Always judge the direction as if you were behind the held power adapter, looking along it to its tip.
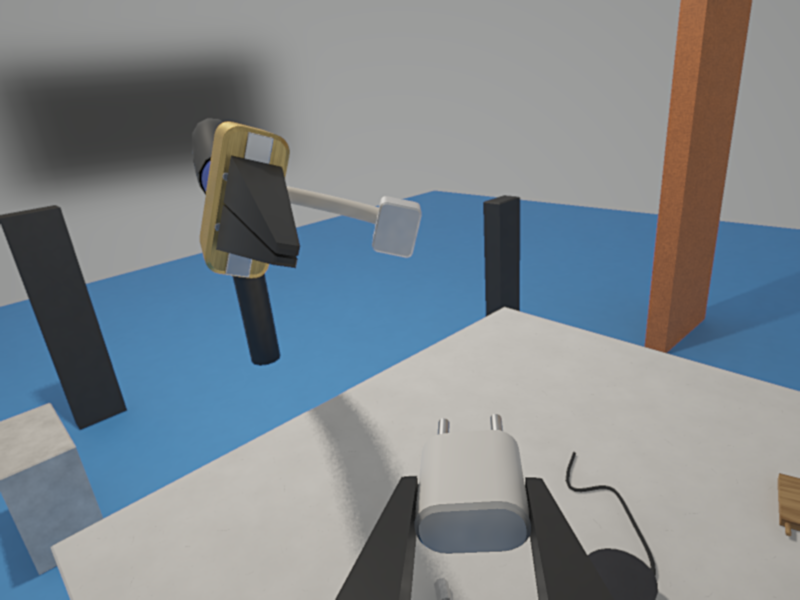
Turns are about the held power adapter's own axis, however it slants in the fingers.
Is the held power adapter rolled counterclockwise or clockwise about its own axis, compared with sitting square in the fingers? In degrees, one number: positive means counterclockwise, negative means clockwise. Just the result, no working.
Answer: 5

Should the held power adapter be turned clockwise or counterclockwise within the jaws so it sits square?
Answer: clockwise
